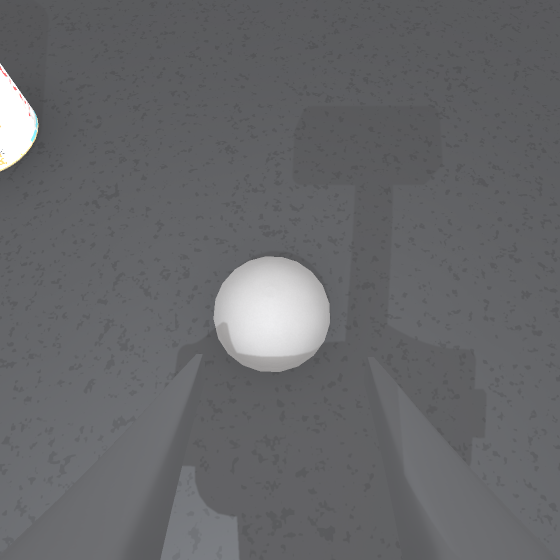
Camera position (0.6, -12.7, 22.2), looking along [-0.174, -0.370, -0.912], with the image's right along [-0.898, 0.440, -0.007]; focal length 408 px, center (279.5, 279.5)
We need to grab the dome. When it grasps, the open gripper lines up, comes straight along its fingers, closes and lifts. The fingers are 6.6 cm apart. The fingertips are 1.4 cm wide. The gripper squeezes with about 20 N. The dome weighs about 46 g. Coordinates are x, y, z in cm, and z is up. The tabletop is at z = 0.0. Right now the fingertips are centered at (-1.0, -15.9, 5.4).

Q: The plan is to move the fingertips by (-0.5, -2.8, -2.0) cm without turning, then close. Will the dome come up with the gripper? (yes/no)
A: no

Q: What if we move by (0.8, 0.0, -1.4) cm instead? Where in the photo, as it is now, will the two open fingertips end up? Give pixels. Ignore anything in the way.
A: (193, 380) and (343, 383)

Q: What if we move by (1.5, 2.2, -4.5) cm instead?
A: (210, 439) and (345, 442)

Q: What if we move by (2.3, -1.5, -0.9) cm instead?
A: (146, 362) and (297, 365)
